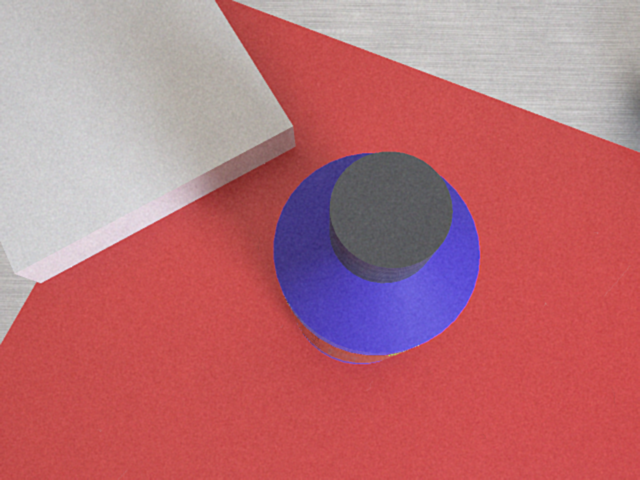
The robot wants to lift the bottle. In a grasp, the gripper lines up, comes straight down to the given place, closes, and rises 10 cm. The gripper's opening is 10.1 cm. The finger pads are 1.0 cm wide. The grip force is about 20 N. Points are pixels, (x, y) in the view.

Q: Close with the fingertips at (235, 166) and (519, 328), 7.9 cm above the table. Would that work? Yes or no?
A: Yes
